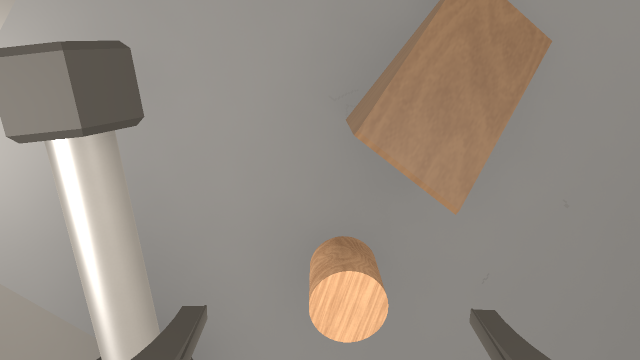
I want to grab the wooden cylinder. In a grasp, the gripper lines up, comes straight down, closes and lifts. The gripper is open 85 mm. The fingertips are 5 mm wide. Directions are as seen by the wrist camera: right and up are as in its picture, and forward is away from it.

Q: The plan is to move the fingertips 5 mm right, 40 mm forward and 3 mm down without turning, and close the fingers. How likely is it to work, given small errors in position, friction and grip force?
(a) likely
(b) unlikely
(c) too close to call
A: a

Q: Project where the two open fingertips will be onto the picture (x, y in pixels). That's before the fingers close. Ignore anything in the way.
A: (244, 290) and (450, 293)

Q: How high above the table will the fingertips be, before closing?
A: 22 mm
